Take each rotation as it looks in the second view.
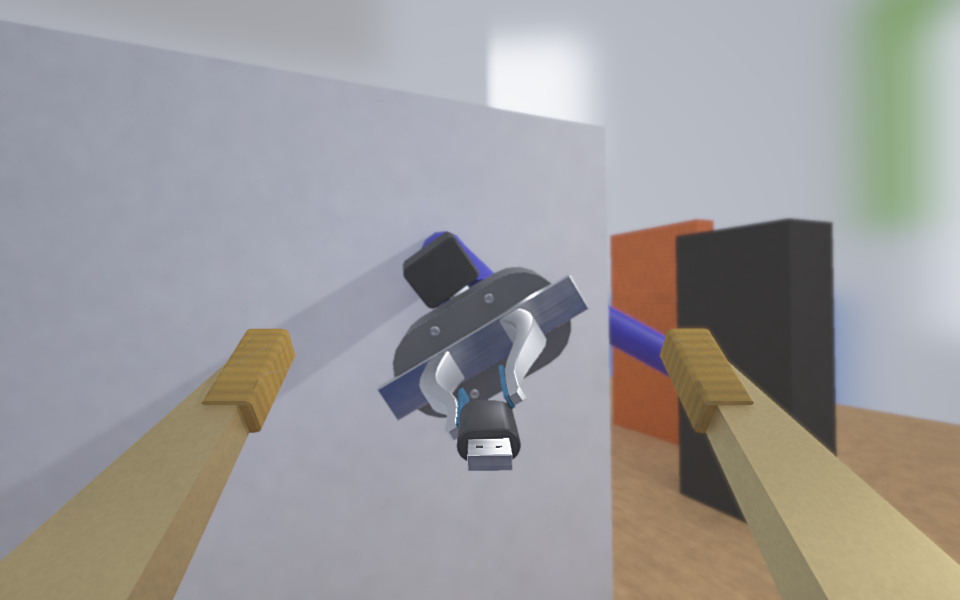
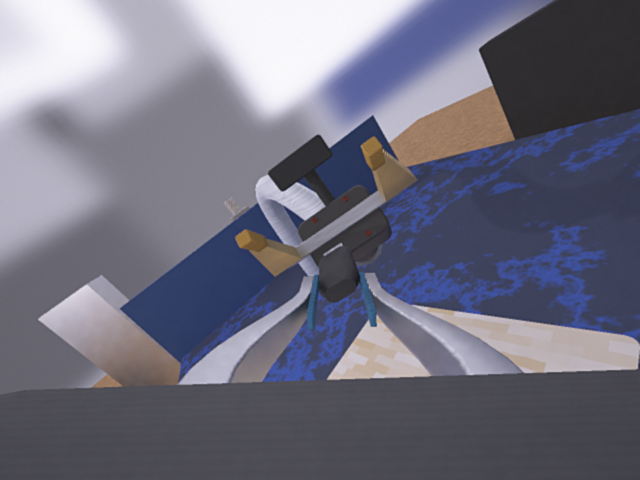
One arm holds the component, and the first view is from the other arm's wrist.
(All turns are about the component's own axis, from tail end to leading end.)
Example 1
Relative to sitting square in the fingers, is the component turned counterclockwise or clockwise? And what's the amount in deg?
30° counterclockwise
